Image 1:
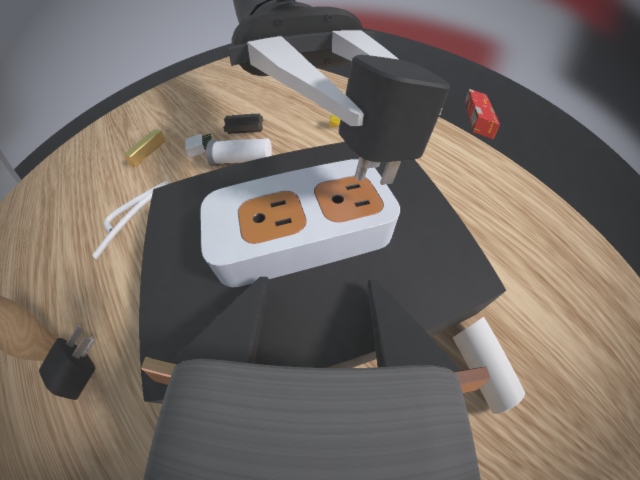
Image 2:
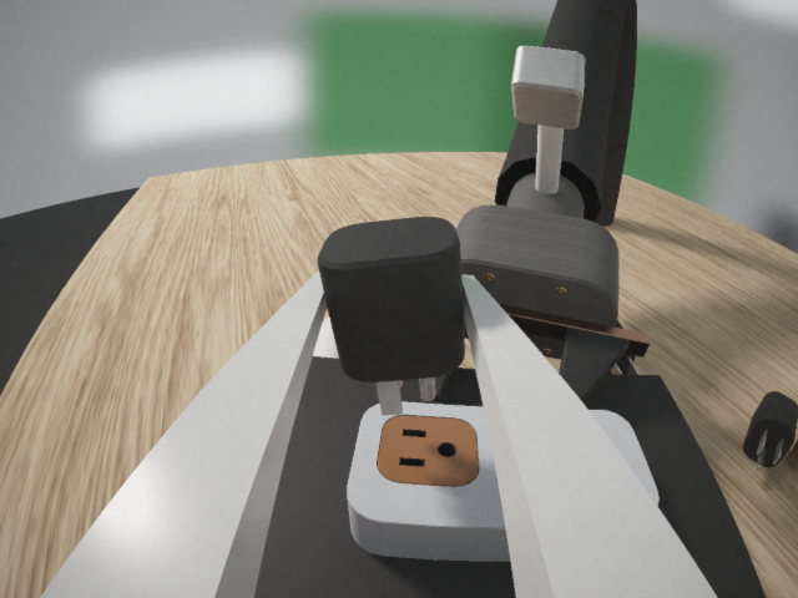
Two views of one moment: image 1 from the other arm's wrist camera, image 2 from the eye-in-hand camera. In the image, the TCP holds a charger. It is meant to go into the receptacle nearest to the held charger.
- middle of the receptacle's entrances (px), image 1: [348, 196]
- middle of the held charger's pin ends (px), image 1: [370, 176]
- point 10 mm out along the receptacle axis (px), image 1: [349, 182]
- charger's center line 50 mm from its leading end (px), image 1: [400, 75]
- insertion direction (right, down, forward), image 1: [0.01, 0.58, 0.82]
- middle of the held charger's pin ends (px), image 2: [409, 398]
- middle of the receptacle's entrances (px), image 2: [429, 448]
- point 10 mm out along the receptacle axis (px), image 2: [431, 427]
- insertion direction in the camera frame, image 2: [-0.03, 0.87, 0.49]
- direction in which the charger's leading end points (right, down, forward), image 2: [0.11, 0.87, 0.48]
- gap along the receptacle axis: 16.8 mm
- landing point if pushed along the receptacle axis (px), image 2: [407, 434]
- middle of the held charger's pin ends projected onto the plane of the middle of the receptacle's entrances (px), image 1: [366, 201]

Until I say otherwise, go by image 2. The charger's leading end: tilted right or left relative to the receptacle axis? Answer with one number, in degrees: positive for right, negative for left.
8

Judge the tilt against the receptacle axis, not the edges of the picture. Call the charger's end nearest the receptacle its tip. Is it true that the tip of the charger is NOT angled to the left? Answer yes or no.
yes

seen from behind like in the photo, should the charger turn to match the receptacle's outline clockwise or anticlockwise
clockwise

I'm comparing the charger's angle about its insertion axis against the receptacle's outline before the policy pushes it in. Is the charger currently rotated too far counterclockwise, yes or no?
Yes.

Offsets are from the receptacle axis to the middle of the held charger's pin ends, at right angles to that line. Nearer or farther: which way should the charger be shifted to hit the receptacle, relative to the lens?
Nearer

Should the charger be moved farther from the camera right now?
No
